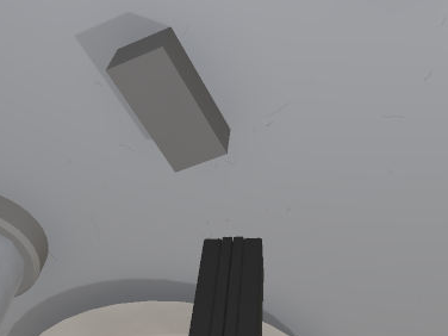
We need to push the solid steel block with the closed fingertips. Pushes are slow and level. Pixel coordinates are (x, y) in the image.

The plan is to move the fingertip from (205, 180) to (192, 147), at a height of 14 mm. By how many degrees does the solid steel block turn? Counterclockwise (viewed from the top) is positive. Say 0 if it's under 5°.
0
